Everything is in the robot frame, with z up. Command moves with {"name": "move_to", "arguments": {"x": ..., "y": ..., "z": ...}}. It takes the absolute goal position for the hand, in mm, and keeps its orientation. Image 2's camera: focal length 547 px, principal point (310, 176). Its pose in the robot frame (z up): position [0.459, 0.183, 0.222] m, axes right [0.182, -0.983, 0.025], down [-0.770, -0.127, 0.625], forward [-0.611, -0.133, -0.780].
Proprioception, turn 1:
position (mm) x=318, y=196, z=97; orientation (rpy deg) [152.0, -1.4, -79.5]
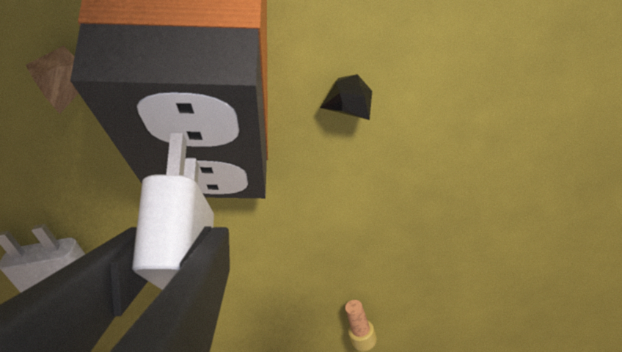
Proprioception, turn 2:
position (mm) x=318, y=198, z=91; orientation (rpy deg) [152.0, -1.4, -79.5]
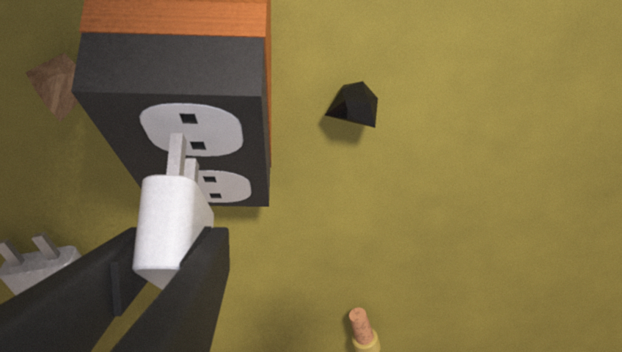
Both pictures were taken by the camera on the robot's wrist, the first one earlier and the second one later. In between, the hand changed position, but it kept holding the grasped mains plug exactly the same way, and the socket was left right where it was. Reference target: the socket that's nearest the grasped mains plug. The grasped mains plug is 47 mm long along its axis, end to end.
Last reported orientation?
[152.0, -1.4, -79.5]
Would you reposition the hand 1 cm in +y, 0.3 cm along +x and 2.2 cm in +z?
{"name": "move_to", "arguments": {"x": 321, "y": 208, "z": 113}}
